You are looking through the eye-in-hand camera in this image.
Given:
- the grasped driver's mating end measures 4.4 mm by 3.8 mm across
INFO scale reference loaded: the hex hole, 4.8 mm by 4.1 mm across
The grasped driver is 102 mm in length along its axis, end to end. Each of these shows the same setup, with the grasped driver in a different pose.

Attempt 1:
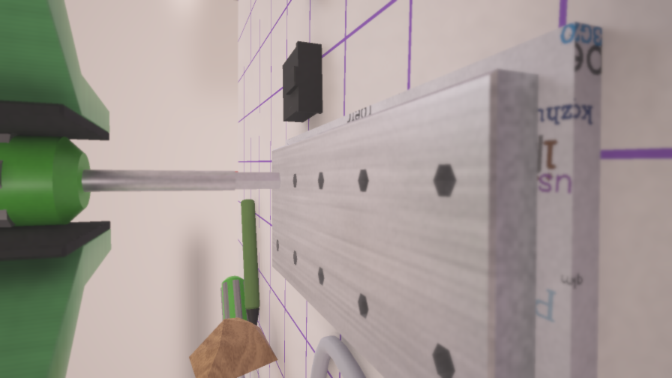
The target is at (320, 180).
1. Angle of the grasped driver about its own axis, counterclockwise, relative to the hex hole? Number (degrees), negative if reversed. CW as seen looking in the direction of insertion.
0
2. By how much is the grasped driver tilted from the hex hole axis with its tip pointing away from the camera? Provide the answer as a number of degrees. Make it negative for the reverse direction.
0
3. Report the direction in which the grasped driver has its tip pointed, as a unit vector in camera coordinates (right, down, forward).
[0.93, -0.01, 0.36]

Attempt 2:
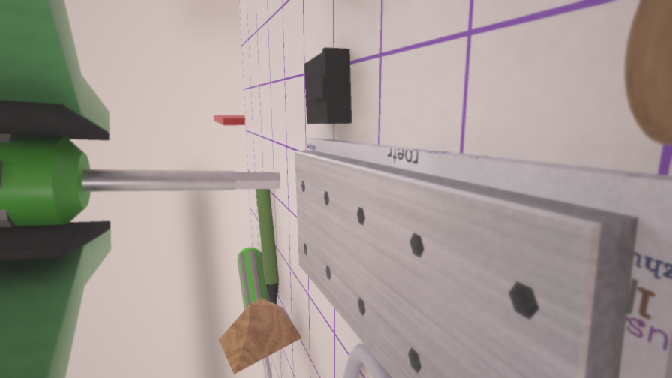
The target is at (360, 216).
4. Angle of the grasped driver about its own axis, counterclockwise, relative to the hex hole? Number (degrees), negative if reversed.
8
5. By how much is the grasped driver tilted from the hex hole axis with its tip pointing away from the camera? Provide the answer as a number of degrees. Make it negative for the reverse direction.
0
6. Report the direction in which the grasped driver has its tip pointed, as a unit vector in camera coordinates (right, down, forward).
[0.93, -0.01, 0.36]

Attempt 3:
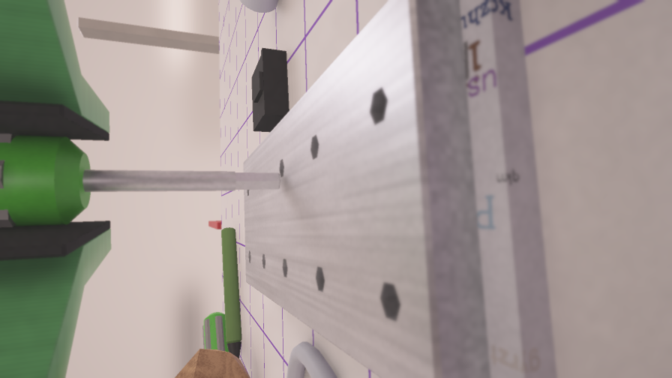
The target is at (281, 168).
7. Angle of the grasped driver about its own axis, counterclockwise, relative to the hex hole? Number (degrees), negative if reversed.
-7
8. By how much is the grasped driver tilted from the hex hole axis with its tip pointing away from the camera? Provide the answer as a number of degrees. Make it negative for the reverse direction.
0
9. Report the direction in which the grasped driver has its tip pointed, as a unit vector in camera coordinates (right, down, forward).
[0.93, -0.01, 0.38]

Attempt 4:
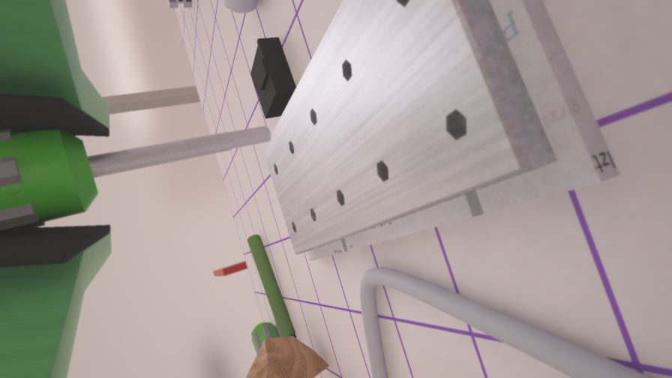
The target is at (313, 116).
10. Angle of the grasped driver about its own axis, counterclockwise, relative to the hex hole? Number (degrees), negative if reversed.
-14
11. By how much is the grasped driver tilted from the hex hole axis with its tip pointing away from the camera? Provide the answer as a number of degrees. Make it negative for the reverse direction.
7
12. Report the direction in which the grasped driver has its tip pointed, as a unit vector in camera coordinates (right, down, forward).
[0.82, -0.25, 0.51]

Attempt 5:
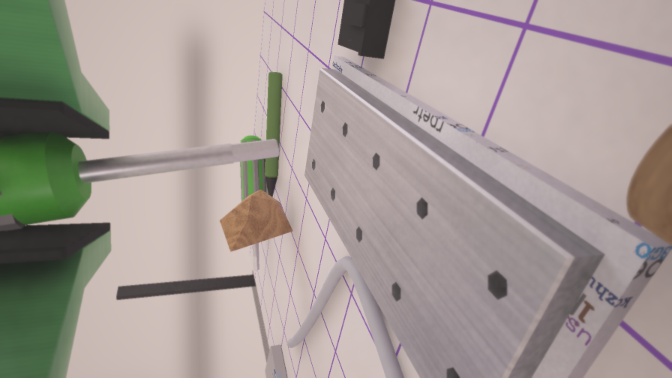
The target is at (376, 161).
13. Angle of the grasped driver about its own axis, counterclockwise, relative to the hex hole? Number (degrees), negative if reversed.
18
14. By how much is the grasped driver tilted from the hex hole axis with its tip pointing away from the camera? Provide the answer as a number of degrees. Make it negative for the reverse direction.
-2
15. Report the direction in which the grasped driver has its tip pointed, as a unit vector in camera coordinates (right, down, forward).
[0.94, -0.16, 0.31]
